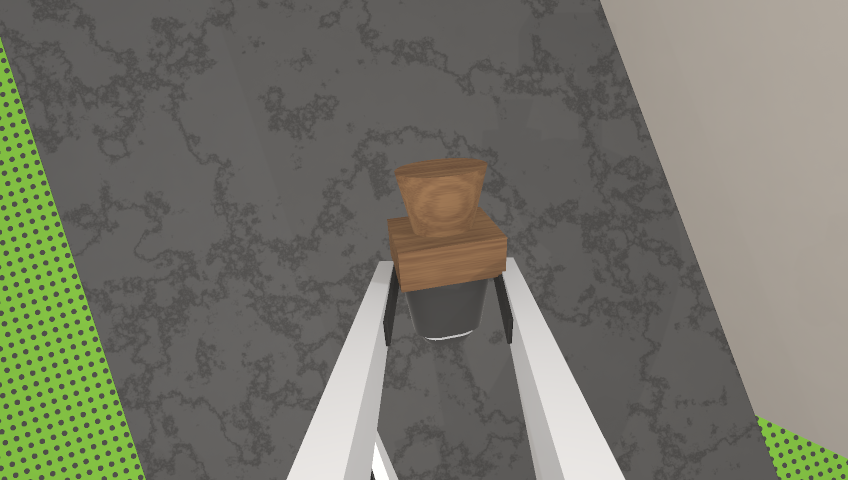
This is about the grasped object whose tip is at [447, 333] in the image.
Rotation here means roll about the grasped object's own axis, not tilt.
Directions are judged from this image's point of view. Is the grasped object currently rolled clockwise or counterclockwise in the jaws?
counterclockwise
